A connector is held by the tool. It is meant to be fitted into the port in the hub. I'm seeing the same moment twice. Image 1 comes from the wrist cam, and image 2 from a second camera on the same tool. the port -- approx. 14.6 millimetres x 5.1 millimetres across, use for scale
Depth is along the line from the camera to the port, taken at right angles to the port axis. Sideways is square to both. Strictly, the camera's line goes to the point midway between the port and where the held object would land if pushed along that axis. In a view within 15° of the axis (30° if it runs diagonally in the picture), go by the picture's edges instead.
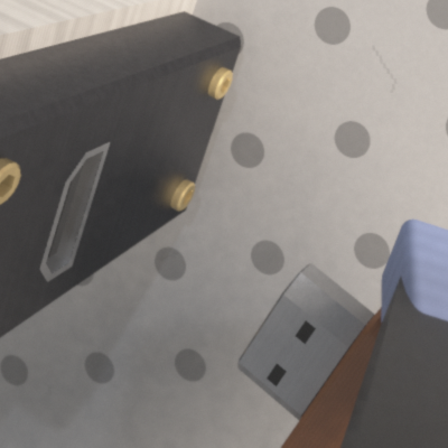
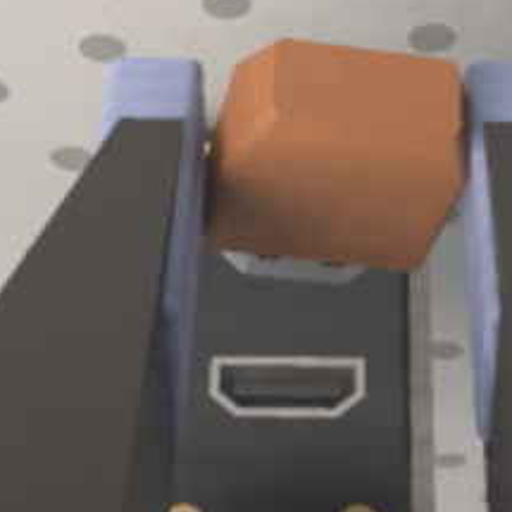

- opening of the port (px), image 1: (71, 215)
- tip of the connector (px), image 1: (269, 318)
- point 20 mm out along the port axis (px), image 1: (228, 296)
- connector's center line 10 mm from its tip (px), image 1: (342, 379)
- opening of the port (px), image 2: (287, 386)
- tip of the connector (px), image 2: (293, 258)
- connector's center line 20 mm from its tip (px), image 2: (337, 157)
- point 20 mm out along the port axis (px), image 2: (284, 293)
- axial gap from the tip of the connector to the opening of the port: 24.7 mm
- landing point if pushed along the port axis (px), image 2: (296, 376)
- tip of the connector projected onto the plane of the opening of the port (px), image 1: (76, 218)
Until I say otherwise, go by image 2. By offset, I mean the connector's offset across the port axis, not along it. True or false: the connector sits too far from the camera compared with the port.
True
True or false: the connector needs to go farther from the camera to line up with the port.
False
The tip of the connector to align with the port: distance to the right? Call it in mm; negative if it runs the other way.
-0.9
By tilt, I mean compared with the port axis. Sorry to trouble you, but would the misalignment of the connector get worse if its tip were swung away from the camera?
Yes
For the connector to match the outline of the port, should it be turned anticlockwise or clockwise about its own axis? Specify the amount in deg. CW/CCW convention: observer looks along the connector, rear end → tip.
0 degrees
